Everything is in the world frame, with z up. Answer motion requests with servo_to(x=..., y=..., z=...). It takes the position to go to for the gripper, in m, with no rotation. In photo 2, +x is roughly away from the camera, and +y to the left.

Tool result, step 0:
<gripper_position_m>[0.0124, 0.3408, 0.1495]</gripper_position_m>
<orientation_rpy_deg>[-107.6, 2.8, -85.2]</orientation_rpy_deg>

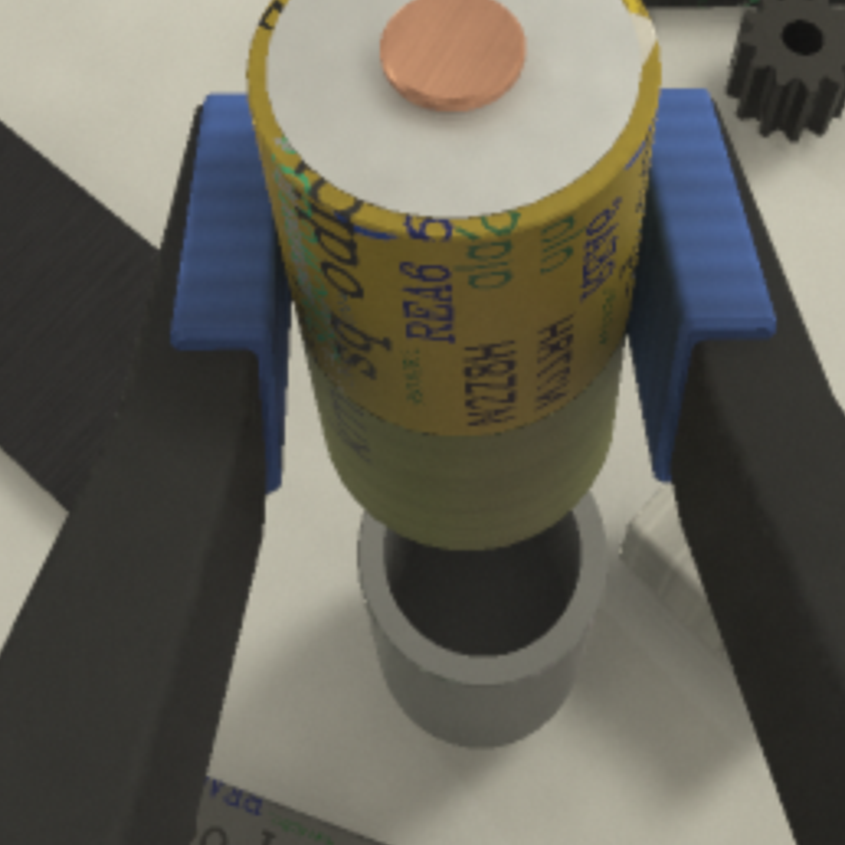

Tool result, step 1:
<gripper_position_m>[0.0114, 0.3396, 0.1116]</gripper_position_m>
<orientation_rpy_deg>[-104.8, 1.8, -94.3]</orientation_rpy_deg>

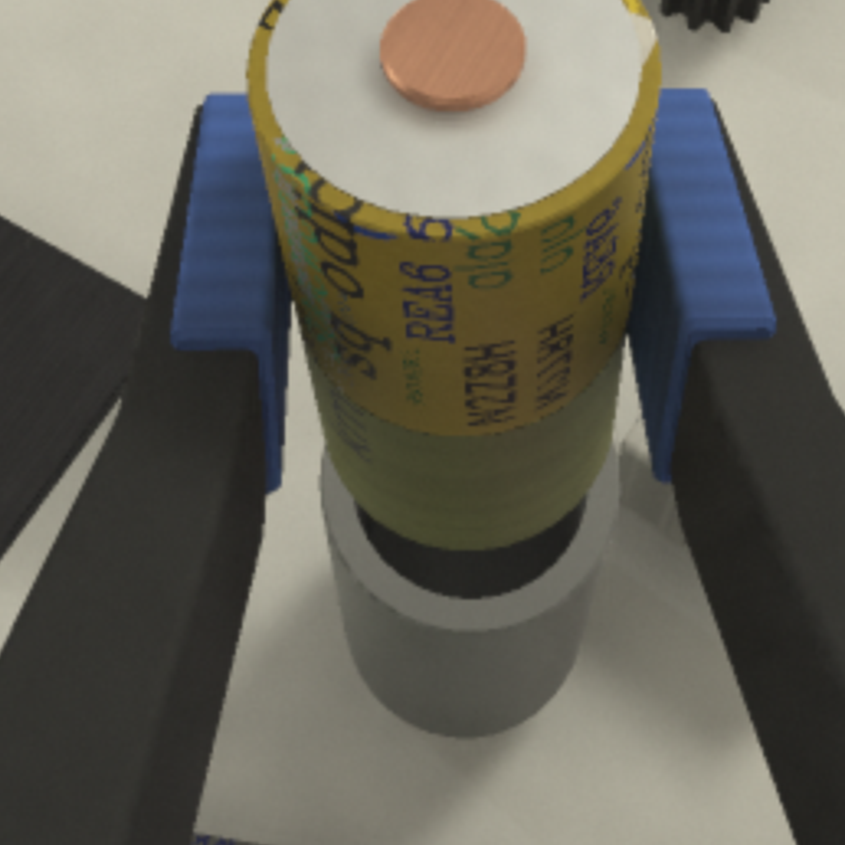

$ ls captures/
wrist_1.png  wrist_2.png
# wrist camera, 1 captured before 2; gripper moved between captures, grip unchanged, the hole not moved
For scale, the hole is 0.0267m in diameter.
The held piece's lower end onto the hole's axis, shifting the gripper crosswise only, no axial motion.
servo_to(x=0.0184, y=0.3380, z=0.1116)
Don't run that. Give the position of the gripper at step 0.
[0.0124, 0.3408, 0.1495]
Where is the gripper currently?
[0.0114, 0.3396, 0.1116]
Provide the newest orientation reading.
[-104.8, 1.8, -94.3]
